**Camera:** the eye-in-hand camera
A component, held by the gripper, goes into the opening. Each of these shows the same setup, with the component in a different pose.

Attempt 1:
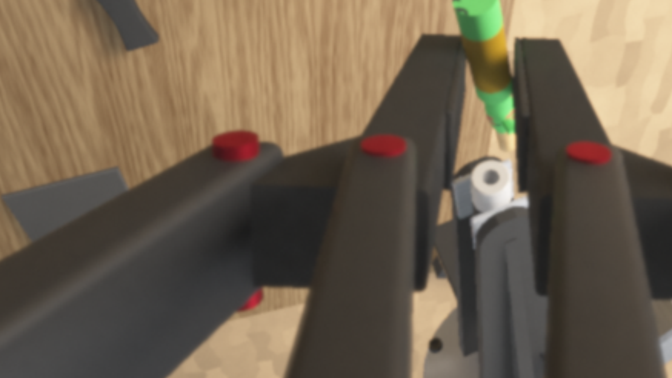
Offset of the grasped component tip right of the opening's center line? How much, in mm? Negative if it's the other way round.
3.8
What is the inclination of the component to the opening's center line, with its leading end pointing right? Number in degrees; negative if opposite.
6

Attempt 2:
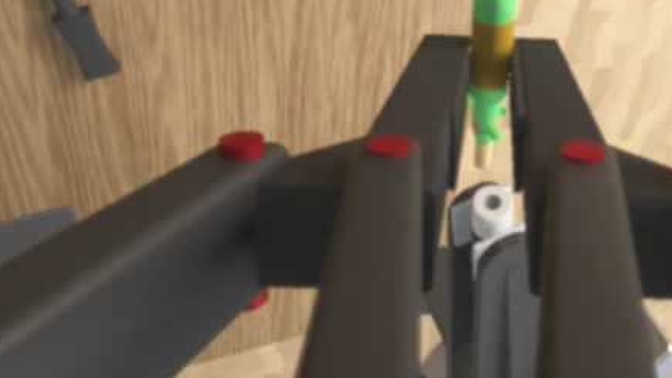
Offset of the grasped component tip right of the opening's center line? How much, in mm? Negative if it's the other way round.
-2.8
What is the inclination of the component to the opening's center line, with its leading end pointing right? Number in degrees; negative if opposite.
-1
